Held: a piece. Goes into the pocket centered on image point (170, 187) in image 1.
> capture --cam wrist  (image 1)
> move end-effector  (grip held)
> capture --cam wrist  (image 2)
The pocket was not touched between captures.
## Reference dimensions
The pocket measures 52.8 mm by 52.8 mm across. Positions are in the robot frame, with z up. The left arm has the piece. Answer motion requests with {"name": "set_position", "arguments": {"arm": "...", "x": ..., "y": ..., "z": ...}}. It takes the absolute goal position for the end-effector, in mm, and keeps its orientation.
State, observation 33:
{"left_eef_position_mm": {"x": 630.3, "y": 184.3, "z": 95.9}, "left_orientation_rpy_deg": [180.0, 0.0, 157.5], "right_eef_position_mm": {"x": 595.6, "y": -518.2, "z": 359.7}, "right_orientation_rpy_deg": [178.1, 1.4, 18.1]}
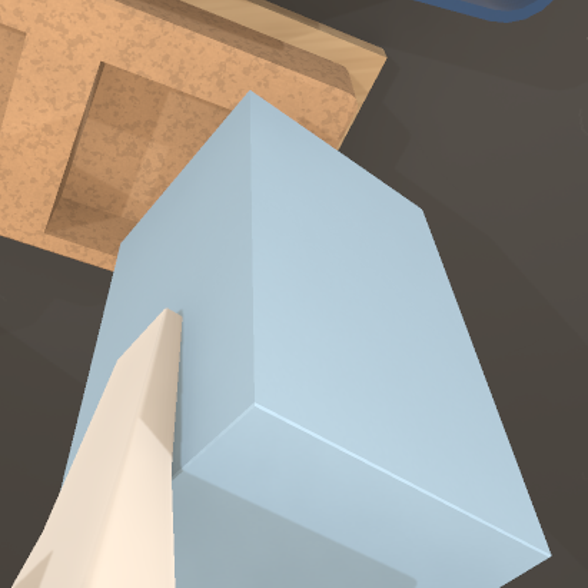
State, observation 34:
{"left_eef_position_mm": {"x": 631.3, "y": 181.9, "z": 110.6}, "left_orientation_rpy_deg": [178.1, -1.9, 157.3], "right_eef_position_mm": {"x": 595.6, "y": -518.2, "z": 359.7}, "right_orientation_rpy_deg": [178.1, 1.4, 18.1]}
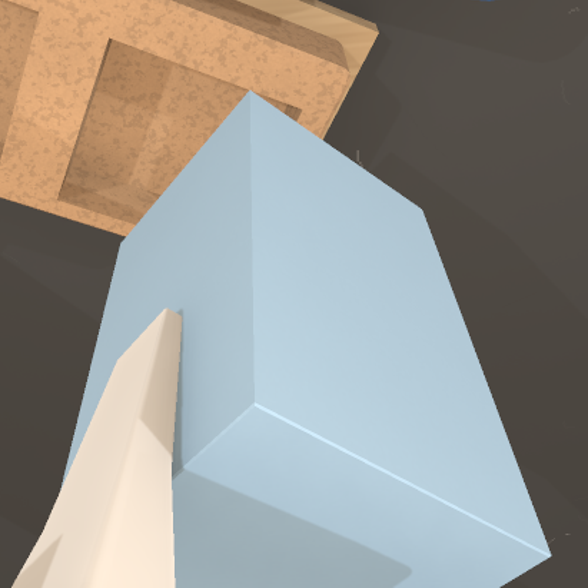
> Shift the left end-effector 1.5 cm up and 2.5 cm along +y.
{"name": "set_position", "arguments": {"arm": "left", "x": 631.3, "y": 206.9, "z": 125.6}}
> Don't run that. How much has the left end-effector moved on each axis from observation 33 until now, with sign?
{"x": 1.0, "y": -2.4, "z": 14.7}
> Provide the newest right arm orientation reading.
[178.1, 1.4, 18.1]
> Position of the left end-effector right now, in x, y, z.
{"x": 631.3, "y": 181.9, "z": 110.6}
